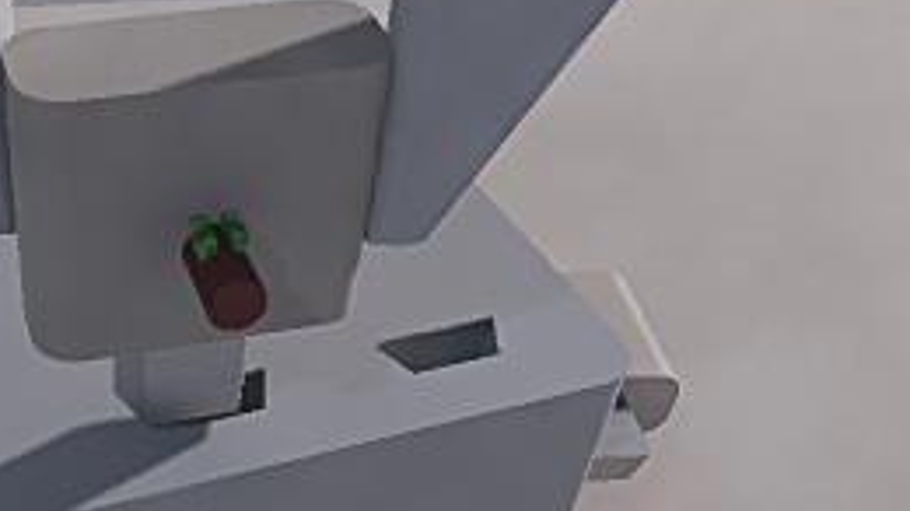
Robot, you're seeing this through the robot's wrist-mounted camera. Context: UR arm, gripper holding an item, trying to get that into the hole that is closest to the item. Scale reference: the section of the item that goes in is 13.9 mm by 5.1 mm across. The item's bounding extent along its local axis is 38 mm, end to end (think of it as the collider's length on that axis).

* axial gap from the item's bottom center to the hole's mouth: 2 mm
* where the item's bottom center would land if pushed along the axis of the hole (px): x=185, y=415

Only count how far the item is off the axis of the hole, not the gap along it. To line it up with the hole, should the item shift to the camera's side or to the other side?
the other side
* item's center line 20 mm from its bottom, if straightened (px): x=191, y=239
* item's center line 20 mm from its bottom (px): x=191, y=239
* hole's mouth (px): x=208, y=400
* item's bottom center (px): x=185, y=402

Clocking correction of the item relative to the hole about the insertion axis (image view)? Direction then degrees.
CCW 5 deg

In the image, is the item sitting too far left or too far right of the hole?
Left

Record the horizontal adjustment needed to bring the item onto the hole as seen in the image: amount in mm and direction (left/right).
2 mm right
